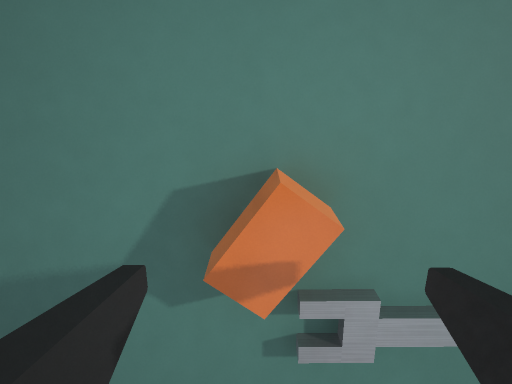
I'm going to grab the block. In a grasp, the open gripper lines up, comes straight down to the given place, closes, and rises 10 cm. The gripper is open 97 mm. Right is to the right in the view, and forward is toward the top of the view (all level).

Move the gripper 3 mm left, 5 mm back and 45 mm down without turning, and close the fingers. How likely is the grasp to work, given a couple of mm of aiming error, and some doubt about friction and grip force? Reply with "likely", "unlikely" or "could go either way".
likely

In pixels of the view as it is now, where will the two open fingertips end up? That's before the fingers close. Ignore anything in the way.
[172, 235] and [372, 237]

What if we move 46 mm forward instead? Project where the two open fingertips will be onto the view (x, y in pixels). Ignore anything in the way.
[132, 144] and [449, 147]

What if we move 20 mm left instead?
[88, 276] and [367, 278]
